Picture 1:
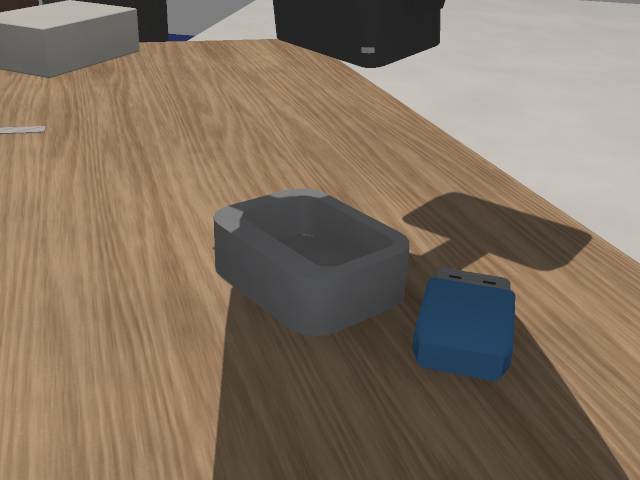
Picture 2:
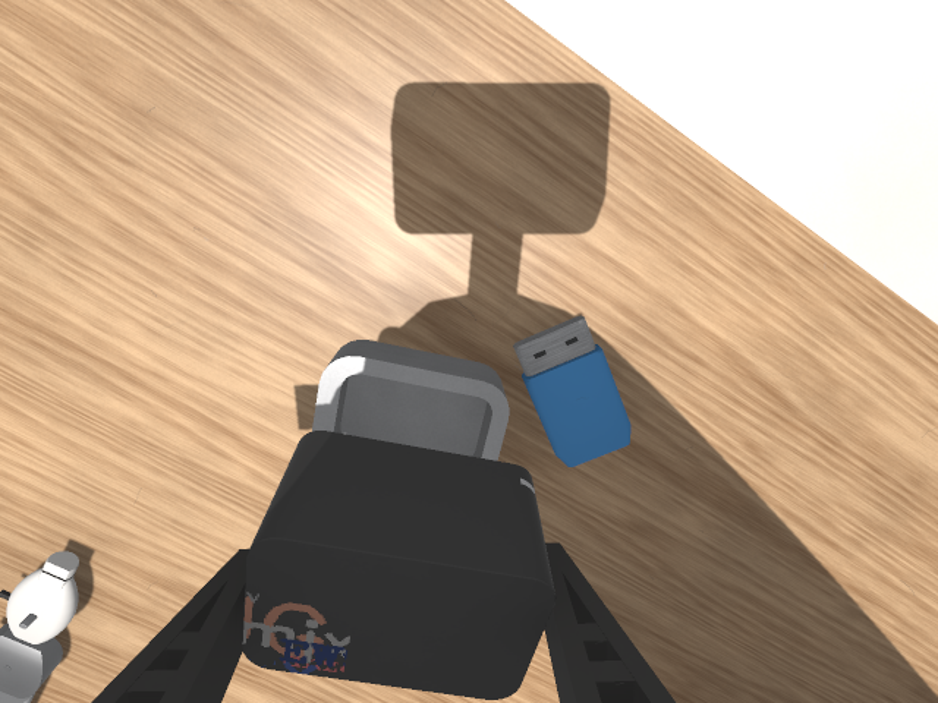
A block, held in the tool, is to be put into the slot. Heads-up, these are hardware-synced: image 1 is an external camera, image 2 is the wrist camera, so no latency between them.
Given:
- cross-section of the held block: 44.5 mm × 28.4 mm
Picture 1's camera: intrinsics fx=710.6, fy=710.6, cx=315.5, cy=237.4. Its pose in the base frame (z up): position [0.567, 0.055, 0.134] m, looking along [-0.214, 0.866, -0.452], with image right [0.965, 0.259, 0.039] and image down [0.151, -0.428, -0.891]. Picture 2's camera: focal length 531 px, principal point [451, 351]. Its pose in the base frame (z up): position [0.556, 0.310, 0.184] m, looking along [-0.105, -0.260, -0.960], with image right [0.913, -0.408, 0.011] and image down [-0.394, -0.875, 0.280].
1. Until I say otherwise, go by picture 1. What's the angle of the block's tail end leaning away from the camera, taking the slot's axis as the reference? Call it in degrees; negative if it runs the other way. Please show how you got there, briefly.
If it were straight, the block would be seen about 79° from end-on
It's seen about 72° from end-on
Its tail end leans 79 - 72 = 7° toward the camera, so its leading end points away from the camera
Answer: -7

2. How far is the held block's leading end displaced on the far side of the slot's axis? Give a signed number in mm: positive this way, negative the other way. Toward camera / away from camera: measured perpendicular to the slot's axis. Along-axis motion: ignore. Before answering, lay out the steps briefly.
Picture 1: leading end at [355, 39], slot at [315, 227]
Picture 2: leading end at [408, 505], slot at [411, 431]
Let g be the gap along the axis, d the offset away from picture 1's camera, and s the offset to the right in picture 1
s ≈ 9.1 mm
In picture 1 it looks 54.7 mm out along the axis: 0.9 g + 0.44 d - 0.01 s = 54.7
In picture 2 it looks 14.3 mm out along the axis: 0.42 g - 0.63 d - 0.65 s = 14.3
Solving: g = 57.7 mm, d = 6.4 mm
Answer: +6.4

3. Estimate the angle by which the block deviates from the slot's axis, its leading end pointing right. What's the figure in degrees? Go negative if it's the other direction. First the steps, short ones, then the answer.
Leading end at [355, 39]
10 mm back along its center line: [353, 4]
If it were straight, that would be at [357, 3]
The difference has a component of 3.9 px left
At about 3.55 px/mm, that's 3.9 / 3.55 = 1.1 mm
Its tail end leans asin(1.1 / 10) = 6° that way, so its leading end points right
Answer: +6

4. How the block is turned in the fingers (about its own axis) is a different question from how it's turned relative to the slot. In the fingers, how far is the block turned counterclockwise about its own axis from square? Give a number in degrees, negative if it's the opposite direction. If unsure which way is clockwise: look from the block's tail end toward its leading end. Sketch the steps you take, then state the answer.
Across its leading end, its midline runs from [317, 52] to [390, 27]
Square in the fingers, that would run from [325, 54] to [382, 25]
So it's rolled about 13° clockwise
Answer: -13
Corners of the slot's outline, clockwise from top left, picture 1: [235, 213], [307, 193], [400, 242], [325, 270]
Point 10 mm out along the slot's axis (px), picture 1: [316, 198]
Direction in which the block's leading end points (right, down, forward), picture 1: [0.08, 0.83, 0.55]
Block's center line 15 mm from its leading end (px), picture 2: [400, 567]
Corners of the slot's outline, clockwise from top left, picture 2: [343, 370], [496, 400], [474, 487], [328, 460]
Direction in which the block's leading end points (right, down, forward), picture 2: [0.01, -0.43, 0.90]
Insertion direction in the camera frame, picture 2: [-0.01, -0.28, 0.96]
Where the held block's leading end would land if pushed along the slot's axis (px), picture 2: [421, 397]
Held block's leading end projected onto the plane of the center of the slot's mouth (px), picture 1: [344, 220]

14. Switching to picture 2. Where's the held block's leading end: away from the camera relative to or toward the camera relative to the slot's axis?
Toward

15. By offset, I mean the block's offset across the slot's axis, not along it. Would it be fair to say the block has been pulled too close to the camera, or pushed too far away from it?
pulled
